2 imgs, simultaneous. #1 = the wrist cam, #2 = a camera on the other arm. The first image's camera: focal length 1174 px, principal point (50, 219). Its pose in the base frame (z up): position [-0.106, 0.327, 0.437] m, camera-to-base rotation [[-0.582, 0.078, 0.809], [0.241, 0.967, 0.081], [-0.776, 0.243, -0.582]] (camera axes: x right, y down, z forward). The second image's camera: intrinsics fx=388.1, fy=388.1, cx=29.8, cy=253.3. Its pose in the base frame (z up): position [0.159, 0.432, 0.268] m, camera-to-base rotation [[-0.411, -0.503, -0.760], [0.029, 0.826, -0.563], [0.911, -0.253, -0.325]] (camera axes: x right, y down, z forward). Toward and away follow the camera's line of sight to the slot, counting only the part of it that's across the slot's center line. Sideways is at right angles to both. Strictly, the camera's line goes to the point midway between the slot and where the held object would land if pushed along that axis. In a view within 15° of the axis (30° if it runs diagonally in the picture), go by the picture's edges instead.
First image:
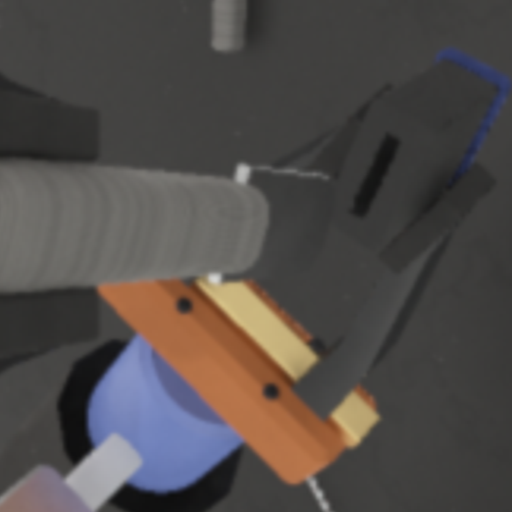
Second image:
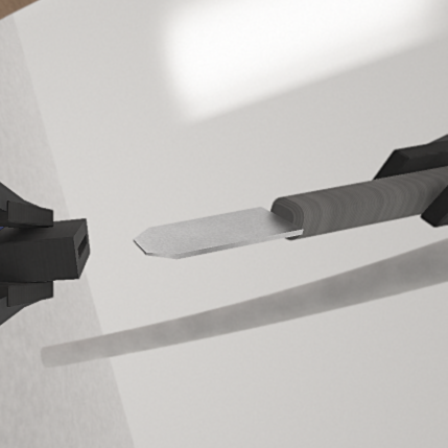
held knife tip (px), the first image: (326, 225)
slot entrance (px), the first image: (374, 177)
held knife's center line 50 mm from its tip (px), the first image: (233, 224)
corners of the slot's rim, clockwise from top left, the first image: (385, 132), (401, 141), (362, 220), (348, 211)
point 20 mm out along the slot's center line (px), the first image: (325, 211)
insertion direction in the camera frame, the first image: [0.65, -0.35, 0.67]
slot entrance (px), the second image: (83, 245)
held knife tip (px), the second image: (139, 246)
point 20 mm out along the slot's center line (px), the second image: (142, 241)
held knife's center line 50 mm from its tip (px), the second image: (275, 220)
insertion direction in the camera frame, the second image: [-0.95, 0.07, 0.29]
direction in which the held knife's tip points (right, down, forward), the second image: [-0.97, 0.18, -0.13]
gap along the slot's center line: 18.9 mm
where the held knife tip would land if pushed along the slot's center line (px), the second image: (82, 251)
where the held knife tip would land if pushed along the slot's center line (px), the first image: (372, 192)
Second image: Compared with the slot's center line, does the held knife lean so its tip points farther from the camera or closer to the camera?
closer
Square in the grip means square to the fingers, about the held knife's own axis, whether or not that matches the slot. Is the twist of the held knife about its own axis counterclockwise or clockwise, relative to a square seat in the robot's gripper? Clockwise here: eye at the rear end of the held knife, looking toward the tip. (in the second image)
clockwise
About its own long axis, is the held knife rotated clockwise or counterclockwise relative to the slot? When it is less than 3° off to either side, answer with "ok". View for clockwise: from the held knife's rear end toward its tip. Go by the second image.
counterclockwise
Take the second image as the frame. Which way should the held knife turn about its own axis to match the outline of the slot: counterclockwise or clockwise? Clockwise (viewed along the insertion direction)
clockwise
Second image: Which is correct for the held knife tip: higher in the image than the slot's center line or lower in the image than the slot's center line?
lower
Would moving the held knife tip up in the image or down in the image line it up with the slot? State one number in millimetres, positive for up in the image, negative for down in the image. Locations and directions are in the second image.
+1.8
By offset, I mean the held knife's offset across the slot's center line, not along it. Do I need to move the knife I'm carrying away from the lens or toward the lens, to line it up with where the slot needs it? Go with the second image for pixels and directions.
I need to move it away from the lens.
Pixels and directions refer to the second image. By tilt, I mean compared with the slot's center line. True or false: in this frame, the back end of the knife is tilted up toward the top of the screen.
True
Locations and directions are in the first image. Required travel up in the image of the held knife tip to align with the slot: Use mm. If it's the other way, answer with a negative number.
+2.3
